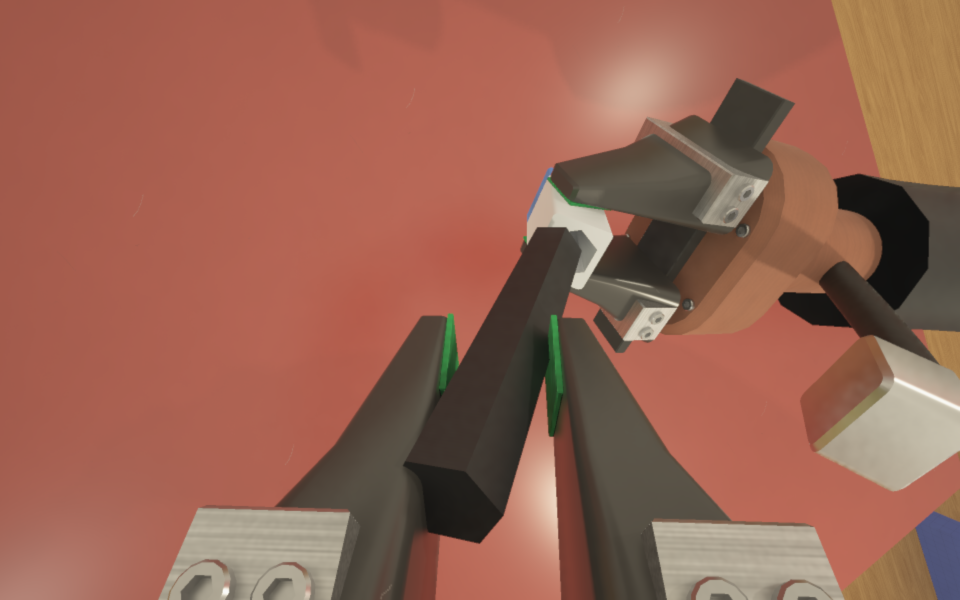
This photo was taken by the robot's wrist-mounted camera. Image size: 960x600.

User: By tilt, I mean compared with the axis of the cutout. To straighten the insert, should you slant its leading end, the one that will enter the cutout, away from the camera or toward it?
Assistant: toward
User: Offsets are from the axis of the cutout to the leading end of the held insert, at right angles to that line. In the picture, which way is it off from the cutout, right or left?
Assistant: left
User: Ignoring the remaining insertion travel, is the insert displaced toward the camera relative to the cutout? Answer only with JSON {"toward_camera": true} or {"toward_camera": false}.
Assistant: {"toward_camera": true}
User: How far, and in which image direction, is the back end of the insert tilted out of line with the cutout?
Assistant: 12° to the left
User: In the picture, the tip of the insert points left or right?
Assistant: right
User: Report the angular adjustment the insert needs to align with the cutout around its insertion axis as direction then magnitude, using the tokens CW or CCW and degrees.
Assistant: CCW 2
